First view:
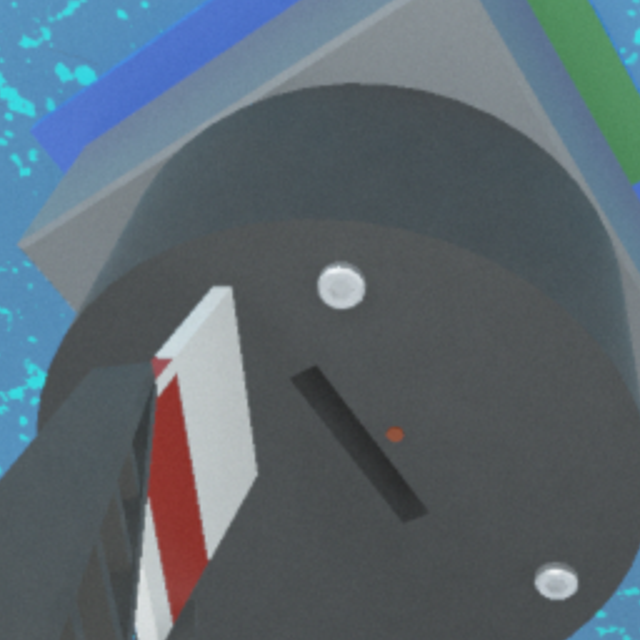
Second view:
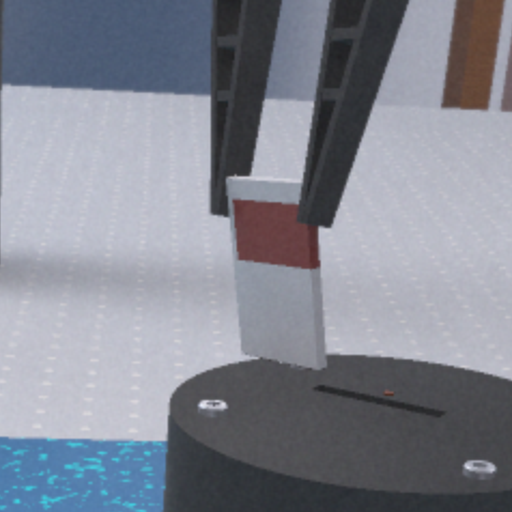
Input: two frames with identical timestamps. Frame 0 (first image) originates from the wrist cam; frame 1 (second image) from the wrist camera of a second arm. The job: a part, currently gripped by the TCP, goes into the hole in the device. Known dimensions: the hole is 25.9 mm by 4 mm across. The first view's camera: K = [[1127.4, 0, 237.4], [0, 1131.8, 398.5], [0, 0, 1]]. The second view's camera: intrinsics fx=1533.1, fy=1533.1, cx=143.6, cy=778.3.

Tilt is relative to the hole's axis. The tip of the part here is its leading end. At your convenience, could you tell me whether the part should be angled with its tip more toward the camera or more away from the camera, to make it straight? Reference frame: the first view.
Toward
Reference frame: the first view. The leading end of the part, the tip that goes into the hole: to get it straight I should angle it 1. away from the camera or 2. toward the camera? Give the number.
2
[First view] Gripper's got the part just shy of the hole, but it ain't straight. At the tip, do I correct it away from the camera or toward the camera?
Toward
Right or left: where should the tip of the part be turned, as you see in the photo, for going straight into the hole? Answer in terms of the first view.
left
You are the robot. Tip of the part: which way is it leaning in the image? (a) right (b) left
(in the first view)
a
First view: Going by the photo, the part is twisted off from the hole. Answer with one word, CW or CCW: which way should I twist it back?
CCW
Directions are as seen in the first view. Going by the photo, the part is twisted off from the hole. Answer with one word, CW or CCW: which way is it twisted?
CW
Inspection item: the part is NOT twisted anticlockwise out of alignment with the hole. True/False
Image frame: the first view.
True
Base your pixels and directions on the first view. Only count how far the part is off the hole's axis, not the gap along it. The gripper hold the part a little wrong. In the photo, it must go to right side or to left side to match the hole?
Right side
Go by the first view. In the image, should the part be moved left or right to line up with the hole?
Right
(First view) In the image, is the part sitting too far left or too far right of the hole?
Left
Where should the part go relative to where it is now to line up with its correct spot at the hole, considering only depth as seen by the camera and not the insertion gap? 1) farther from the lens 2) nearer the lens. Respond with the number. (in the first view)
1
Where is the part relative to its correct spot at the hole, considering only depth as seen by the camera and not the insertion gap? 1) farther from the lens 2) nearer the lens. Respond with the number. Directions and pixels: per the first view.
2
